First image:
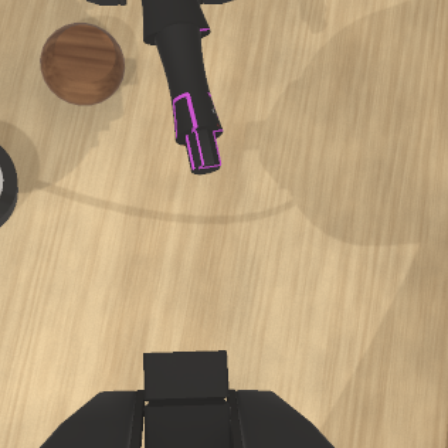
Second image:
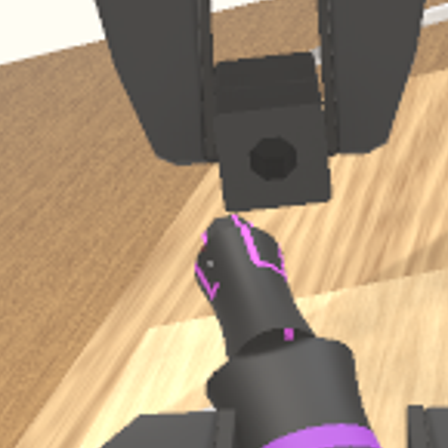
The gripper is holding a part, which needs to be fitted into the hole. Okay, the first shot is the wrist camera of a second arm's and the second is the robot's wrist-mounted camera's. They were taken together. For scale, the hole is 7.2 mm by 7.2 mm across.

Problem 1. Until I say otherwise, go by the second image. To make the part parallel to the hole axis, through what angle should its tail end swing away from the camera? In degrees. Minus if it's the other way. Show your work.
Leading end at (228, 237)
30 mm back along its center line: (273, 357)
If it were straight, that would be at (229, 370)
The difference has a component of 9.2 px nearer to the camera
At about 8.04 px/mm, that's 9.2 / 8.04 = 1.1 mm
Its tail end leans asin(1.1 / 30) = 2° that way, so its leading end points further from the camera
=> +2

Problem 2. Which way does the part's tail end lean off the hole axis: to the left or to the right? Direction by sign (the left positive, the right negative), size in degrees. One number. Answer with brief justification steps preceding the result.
Leading end at (228, 237)
30 mm back along its center line: (273, 357)
If it were straight, that would be at (229, 370)
The difference has a component of 44.6 px to the right
At about 9.4 px/mm, that's 44.6 / 9.4 = 4.7 mm
Its tail end leans asin(4.7 / 30) = 9° that way, so its leading end points to the left
=> -9

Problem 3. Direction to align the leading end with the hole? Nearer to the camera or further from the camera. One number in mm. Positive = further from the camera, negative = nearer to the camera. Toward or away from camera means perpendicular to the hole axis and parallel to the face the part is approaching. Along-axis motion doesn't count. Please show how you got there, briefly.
The second image: leading end at (228, 237), hole at (273, 158)
The first image: leading end at (206, 169), hole at (183, 355)
Let g be the gap along the axis, d the offset away from the second image's camera, and s the offset to the right in the second image
s ≈ -6.7 mm
In the second image it looks 9.5 mm out along the axis: 0.42 g + 0.91 d + 0.03 s = 9.5
In the first image it looks 39.7 mm out along the axis: 1.0 g - 0.09 d = 39.7
Solving: g = 39.0 mm, d = -7.4 mm
=> +7.4

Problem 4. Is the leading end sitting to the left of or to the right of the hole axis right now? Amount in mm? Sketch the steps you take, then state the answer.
Leading end at (228, 237), hole at (273, 158)
Gap along the axis ≈ 39.2 mm
Pushed straight in, it lands at (227, 115)
Its miss has a component of 43.8 px to the left
Scale that way ≈ 6.56 px/mm
Offset = 43.8 / 6.56 = 6.7 mm
=> 6.7 mm left
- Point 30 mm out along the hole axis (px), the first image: (178, 220)
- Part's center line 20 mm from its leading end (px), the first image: (188, 87)
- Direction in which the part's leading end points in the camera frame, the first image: [0.19, 0.95, -0.26]
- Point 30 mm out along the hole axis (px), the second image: (280, 253)
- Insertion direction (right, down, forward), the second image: [-0.06, -0.33, 0.94]
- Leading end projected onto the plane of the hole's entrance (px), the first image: (215, 350)

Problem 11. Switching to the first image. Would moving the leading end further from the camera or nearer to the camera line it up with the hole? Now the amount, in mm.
7.6 mm further

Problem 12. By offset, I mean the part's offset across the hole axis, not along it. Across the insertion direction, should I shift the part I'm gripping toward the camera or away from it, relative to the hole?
I should shift it away from the camera.
